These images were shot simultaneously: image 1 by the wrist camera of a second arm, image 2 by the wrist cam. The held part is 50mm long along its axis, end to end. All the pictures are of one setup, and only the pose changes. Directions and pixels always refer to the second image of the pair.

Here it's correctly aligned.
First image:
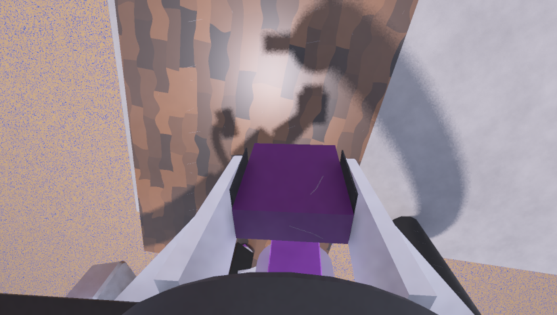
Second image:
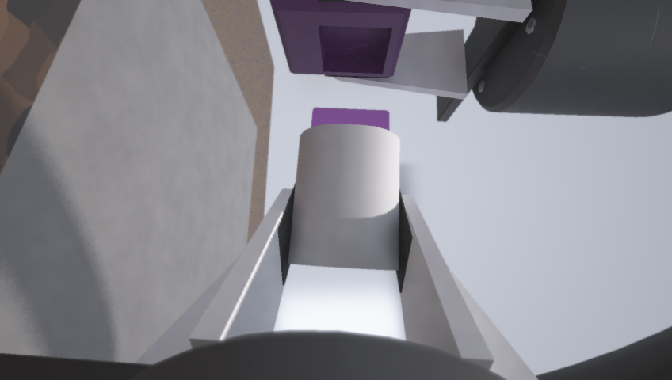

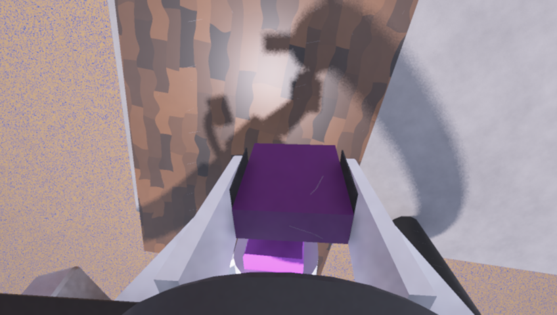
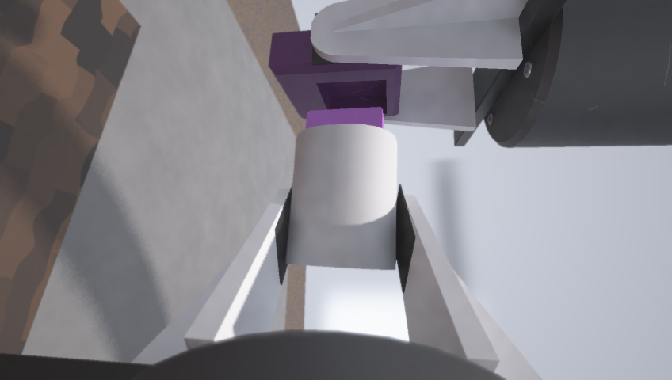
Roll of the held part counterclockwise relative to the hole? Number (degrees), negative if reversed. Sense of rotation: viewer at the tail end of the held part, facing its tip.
+2
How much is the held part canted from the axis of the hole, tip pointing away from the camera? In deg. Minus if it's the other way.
+1
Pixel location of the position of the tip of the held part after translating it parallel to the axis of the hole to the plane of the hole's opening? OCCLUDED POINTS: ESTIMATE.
x=351, y=87

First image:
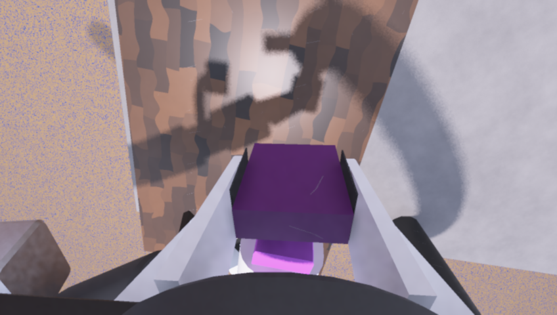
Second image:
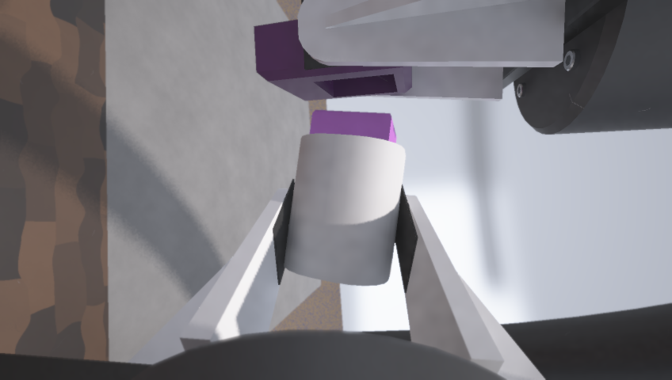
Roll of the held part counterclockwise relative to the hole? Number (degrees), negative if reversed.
+1
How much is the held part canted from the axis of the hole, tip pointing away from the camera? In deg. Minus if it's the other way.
+9
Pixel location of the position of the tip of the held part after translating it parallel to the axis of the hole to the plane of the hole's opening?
x=357, y=84

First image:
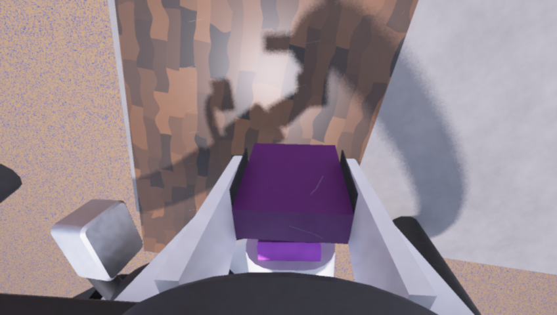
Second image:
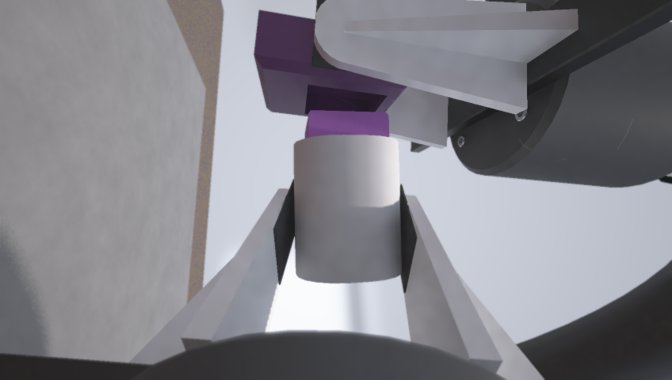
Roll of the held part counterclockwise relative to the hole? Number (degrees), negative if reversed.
-1
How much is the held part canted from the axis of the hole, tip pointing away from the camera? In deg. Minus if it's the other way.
-4
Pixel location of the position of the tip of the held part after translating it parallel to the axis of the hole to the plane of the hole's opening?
x=343, y=102

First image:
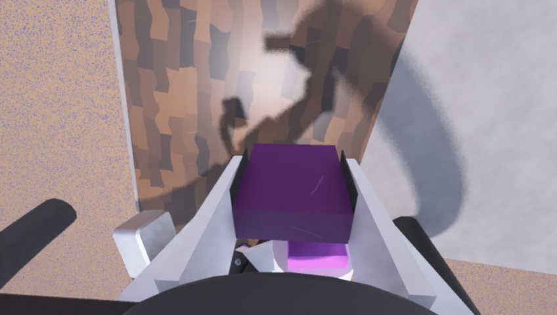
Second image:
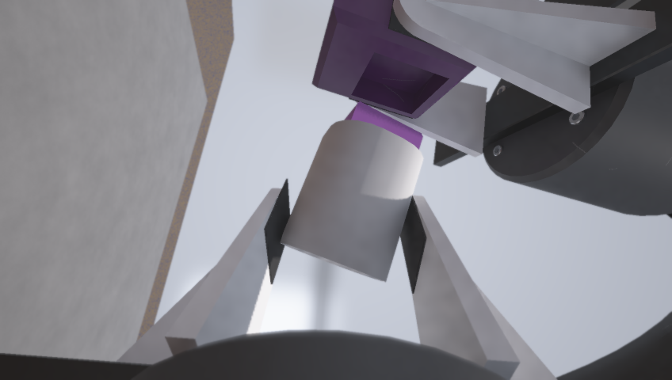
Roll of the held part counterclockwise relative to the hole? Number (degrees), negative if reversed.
-4
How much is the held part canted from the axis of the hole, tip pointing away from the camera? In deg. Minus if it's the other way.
+2
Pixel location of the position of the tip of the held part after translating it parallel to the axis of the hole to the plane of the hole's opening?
x=382, y=98

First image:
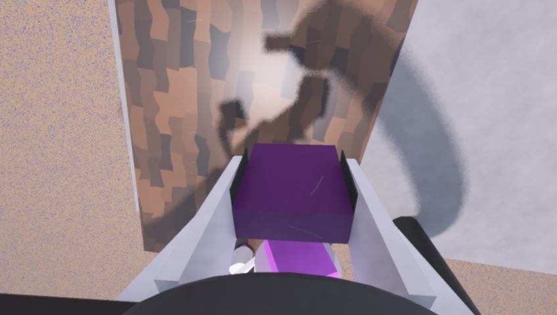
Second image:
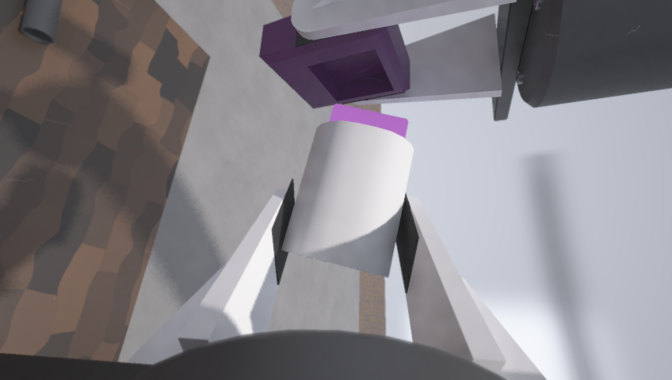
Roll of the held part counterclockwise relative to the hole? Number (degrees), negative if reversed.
-24
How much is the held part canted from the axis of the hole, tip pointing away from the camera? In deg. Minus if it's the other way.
+2
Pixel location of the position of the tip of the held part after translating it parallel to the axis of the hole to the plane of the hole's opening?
x=369, y=79
